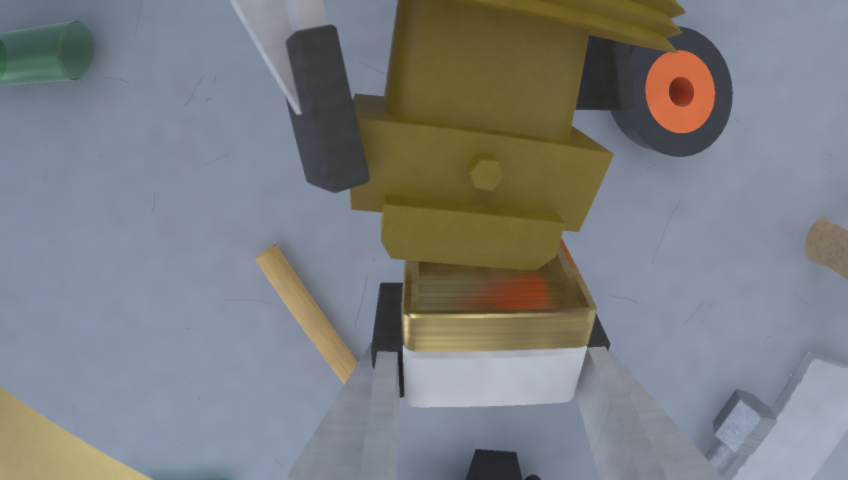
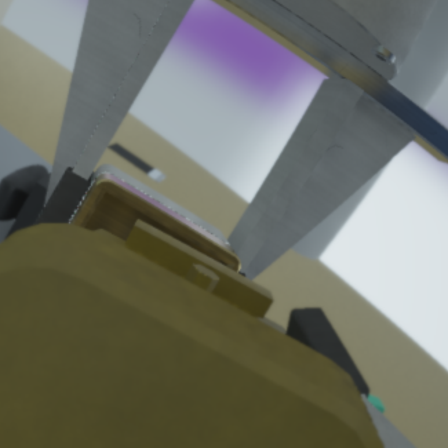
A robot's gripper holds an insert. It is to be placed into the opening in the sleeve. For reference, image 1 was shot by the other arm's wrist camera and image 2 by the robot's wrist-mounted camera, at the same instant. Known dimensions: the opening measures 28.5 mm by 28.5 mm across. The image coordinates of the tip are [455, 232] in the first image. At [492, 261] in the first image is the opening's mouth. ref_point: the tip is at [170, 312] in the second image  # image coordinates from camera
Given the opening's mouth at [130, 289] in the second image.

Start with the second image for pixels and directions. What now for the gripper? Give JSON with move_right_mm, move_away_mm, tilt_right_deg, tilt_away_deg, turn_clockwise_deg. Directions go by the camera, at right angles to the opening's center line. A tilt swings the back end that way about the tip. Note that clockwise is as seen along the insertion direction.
{"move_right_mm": -6.8, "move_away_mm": -3.4, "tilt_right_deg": 8, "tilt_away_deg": 3, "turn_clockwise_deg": 4}
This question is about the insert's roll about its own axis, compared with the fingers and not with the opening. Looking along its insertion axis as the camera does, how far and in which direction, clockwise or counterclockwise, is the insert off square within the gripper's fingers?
It's 26.9° clockwise off square in the fingers.
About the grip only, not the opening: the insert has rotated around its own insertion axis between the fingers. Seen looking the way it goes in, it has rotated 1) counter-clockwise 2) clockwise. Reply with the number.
2
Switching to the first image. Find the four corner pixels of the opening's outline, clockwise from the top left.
[418, 227], [547, 227], [583, 304], [416, 306]
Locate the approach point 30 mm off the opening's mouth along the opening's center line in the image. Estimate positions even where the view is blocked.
[502, 106]
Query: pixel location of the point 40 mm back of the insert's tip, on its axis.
[494, 4]
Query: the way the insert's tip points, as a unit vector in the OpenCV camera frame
[-0.14, 0.89, 0.44]
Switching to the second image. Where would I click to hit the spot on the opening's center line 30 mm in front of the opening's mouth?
[136, 349]
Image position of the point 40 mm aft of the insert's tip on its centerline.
[153, 406]
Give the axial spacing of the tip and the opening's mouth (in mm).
7 mm
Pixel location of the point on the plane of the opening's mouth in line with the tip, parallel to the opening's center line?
[167, 299]
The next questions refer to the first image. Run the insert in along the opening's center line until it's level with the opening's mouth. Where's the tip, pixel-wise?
[454, 267]
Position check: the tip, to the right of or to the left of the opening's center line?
Left
